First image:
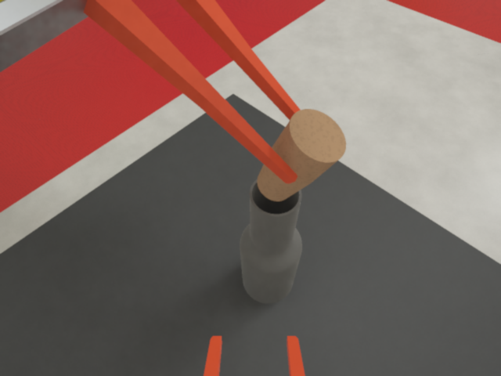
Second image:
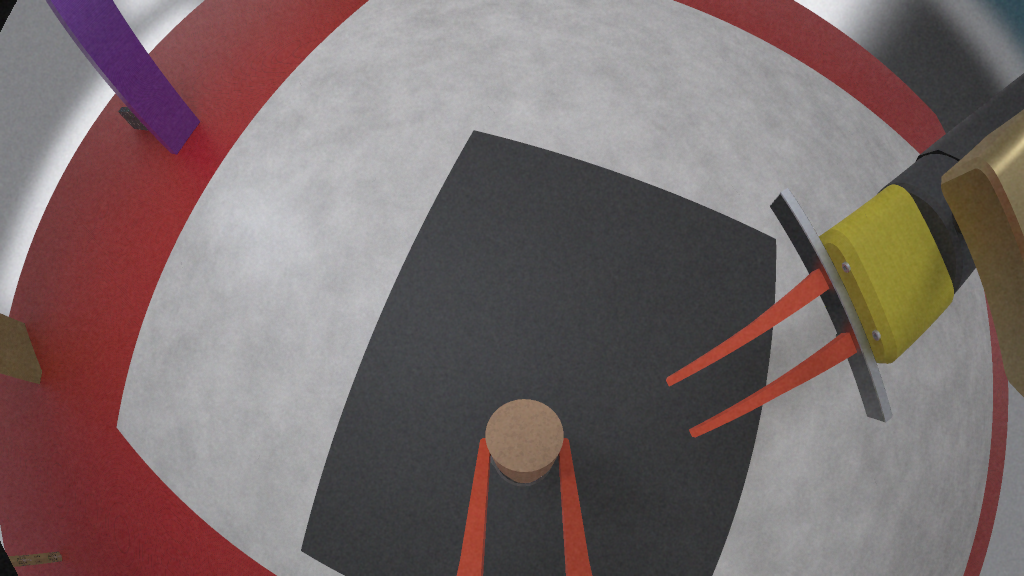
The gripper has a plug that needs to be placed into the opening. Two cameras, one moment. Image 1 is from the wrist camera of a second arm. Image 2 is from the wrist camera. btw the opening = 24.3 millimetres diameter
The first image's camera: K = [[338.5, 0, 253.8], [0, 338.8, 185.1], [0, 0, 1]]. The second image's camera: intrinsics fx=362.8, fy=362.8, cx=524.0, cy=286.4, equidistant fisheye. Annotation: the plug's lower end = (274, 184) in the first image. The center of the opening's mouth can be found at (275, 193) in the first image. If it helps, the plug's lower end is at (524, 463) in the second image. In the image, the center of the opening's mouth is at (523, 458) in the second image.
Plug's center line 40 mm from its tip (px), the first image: (314, 139)
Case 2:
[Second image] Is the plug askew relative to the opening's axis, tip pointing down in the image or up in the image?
Down
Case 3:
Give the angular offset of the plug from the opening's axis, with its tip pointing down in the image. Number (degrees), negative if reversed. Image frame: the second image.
+21
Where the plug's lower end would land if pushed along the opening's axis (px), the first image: (273, 193)
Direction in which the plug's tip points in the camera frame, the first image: [-0.35, 0.45, 0.82]
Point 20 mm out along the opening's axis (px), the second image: (525, 465)
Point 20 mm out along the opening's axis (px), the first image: (277, 169)
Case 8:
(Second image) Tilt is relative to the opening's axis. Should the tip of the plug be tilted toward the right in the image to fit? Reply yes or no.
no
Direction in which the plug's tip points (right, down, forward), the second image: [0.00, 0.65, 0.76]
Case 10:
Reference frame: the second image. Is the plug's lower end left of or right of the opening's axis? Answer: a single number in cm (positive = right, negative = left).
+0.01
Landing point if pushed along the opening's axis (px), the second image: (523, 460)
